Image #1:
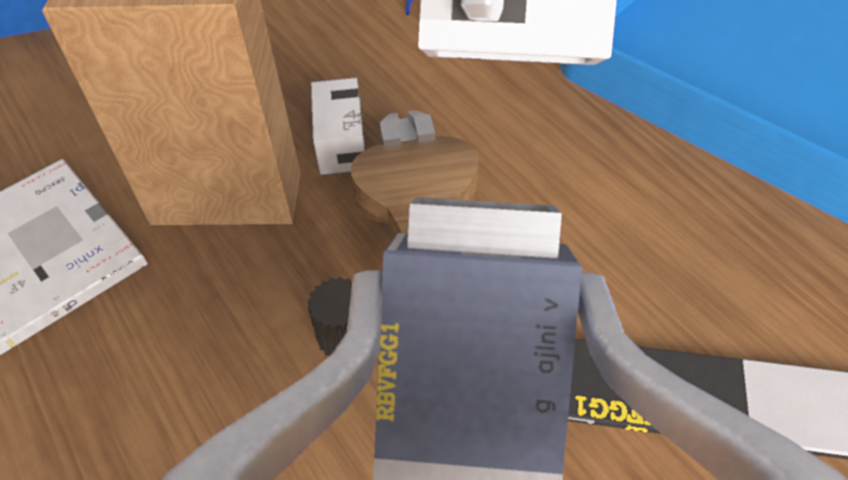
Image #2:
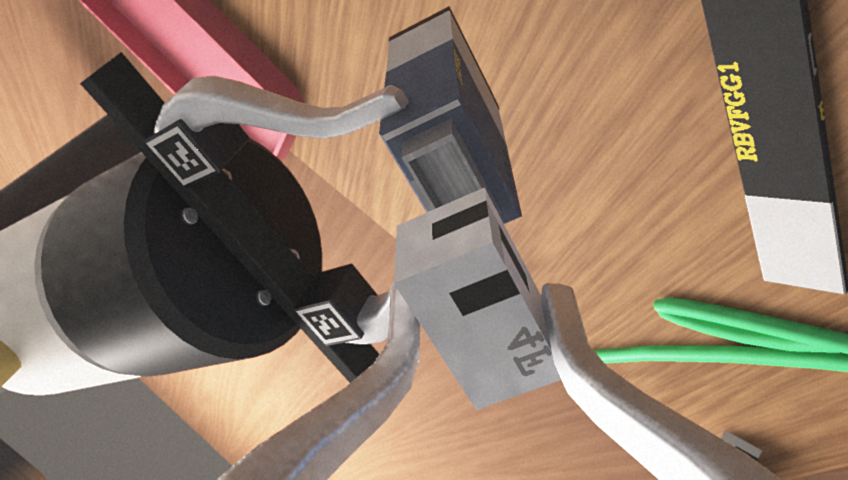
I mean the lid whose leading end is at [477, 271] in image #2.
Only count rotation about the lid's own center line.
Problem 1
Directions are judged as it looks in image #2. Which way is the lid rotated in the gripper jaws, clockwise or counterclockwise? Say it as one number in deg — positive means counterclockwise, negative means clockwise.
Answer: 29
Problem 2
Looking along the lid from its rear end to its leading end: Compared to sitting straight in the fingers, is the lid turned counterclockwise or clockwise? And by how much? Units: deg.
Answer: 29 degrees counterclockwise
